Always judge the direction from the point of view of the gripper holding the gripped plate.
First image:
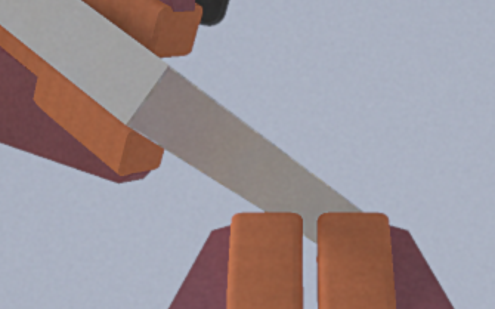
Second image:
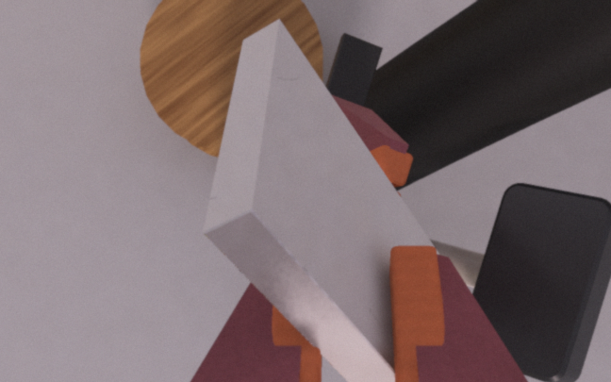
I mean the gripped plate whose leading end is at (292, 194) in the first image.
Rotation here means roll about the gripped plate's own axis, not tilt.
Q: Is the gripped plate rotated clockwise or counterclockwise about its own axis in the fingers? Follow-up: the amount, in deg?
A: counterclockwise, 30 degrees
